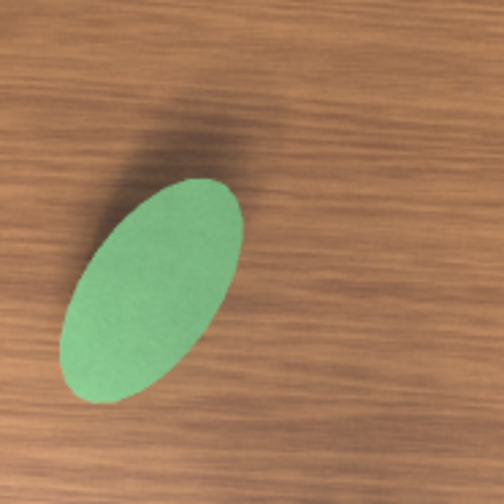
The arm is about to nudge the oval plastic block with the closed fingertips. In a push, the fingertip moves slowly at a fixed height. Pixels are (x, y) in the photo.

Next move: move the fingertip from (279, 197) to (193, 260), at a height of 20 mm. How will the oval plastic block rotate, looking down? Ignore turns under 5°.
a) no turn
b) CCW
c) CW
a
